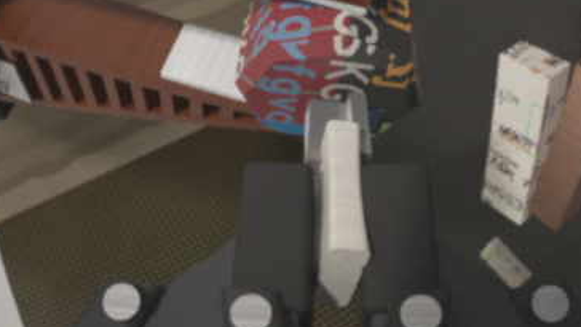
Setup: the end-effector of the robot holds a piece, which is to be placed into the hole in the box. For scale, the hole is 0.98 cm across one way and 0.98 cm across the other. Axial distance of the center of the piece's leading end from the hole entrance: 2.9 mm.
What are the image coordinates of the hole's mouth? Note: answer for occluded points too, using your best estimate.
[339, 108]
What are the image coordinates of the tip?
[333, 109]
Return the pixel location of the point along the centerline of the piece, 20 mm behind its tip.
[336, 207]
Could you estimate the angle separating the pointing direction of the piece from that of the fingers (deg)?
11°
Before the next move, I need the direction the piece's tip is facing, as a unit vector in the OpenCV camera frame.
[-0.02, -0.58, 0.81]
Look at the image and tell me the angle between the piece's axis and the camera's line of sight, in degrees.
42°
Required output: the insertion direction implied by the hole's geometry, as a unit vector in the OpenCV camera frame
[0.02, -0.79, 0.62]
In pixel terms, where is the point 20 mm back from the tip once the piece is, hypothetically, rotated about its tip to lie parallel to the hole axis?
[330, 226]
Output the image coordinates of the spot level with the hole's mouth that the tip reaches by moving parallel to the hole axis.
[334, 94]
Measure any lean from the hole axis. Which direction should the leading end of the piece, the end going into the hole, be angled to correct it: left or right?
right
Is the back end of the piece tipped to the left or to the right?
right
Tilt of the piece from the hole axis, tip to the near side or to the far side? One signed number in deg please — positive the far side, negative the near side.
+16
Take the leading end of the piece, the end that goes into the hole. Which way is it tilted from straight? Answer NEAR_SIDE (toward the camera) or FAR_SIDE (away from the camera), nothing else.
FAR_SIDE
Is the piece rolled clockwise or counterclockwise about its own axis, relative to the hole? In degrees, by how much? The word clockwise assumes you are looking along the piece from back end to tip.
Clockwise, 1°
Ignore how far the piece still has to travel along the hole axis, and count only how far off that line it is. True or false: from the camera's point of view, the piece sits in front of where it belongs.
True
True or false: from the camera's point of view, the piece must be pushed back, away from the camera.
True
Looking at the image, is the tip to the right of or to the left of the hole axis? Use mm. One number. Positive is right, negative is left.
-0.9
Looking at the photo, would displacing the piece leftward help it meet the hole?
No
